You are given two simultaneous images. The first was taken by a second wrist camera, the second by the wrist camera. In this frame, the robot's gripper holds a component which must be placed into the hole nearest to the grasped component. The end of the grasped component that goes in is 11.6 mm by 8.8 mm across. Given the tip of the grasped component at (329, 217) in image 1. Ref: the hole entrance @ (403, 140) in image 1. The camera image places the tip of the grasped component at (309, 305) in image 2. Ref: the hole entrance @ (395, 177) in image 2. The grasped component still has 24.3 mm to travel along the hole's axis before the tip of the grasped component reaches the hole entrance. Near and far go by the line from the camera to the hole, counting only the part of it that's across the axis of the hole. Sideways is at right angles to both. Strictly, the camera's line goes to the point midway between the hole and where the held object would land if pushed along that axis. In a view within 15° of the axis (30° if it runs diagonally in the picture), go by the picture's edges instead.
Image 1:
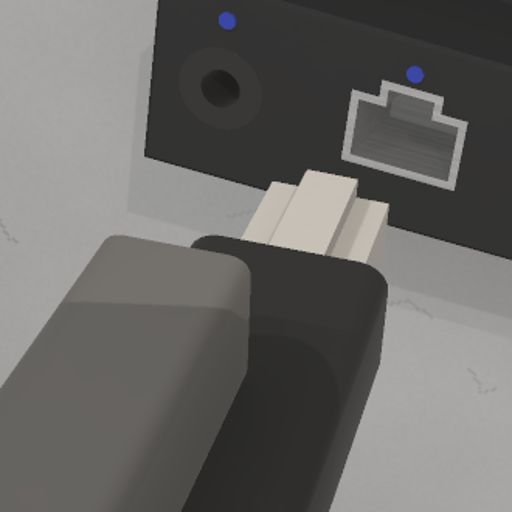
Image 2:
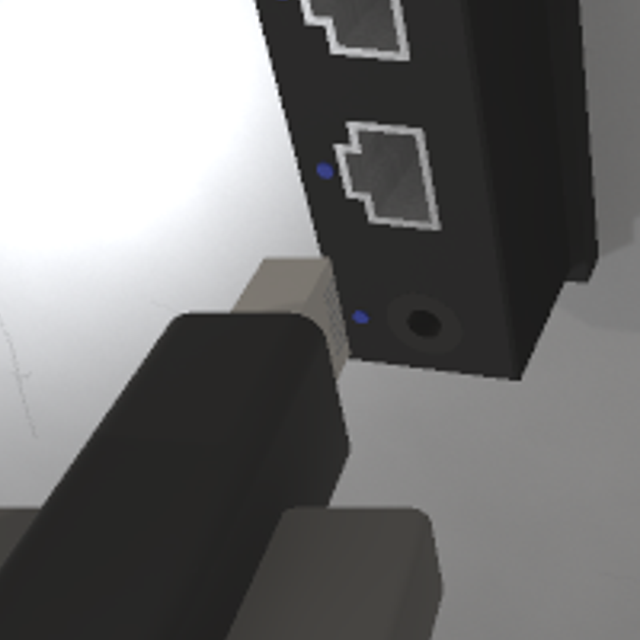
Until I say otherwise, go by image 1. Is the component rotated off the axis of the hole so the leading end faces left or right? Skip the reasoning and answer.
Left
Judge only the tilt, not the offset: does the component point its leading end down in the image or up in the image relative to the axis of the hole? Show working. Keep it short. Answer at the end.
Leading end at (329, 217)
30 mm back along its center line: (238, 416)
If it were straight, that would be at (196, 356)
The difference has a component of 63.8 px down in the image
At about 10.82 px/mm, that's 63.8 / 10.82 = 5.9 mm
Its rear end leans asin(5.9 / 30) = 11° that way, so its leading end points up in the image
So: Up
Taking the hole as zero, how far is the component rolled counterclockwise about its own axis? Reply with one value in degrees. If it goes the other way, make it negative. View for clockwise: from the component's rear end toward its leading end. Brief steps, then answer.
Across its leading end, its midline runs from (272, 206) to (386, 228)
Matched to the hole, that would run from (272, 205) to (386, 229)
So it's rolled about 1° counterclockwise
So: +1
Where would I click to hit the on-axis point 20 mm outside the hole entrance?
(345, 201)
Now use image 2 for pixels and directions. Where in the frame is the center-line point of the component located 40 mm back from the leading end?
(162, 578)
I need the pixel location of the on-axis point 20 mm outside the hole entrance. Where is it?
(324, 279)
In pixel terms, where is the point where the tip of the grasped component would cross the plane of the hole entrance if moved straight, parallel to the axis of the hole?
(396, 177)
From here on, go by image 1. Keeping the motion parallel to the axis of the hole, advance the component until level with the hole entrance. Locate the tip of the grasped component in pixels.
(402, 141)
